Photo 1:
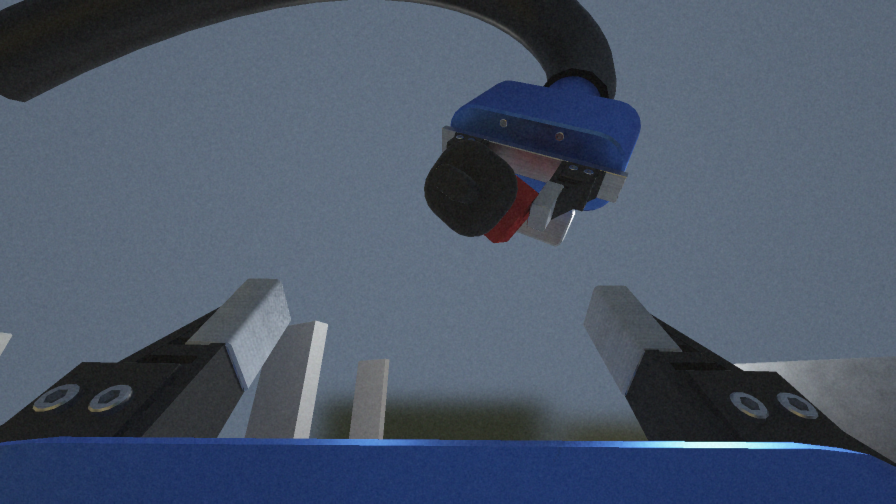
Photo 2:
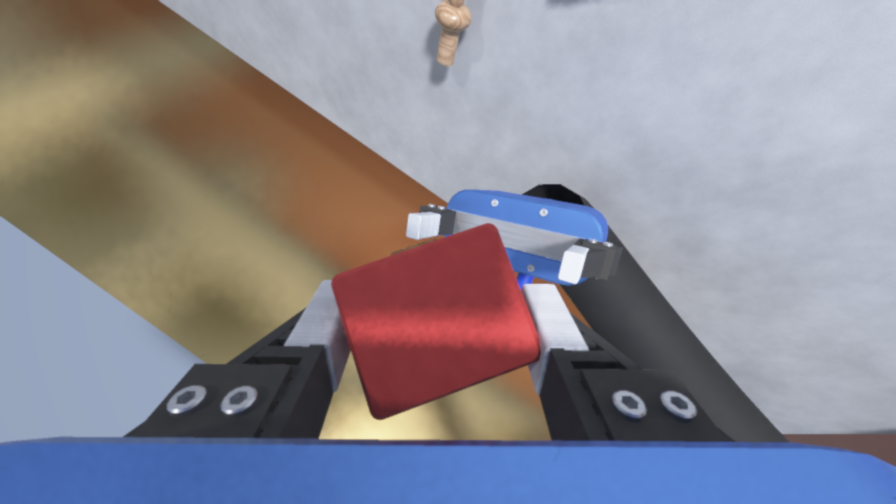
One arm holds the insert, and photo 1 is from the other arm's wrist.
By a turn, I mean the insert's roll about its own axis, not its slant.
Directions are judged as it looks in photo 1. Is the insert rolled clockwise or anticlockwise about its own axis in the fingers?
clockwise
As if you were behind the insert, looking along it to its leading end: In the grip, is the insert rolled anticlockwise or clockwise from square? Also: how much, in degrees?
anticlockwise, 20°
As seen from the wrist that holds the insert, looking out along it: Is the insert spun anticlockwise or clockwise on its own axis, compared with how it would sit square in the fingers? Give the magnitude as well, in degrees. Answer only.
anticlockwise, 20°
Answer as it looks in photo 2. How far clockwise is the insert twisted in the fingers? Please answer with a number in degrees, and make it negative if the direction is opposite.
-20
